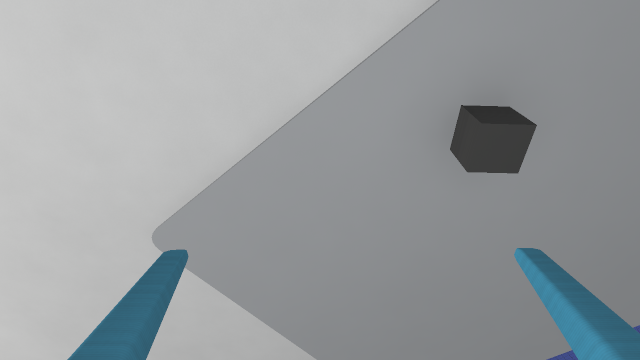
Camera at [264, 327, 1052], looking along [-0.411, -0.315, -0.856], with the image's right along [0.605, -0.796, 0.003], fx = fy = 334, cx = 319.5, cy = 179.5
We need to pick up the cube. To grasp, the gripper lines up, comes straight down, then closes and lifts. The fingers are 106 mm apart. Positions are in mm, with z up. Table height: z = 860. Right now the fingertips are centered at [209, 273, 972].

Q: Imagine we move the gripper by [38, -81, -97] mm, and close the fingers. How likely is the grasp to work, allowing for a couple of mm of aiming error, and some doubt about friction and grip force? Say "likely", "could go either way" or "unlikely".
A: could go either way

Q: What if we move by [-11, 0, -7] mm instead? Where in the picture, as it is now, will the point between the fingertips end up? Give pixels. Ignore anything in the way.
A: [329, 256]

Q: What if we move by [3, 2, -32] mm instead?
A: [345, 190]
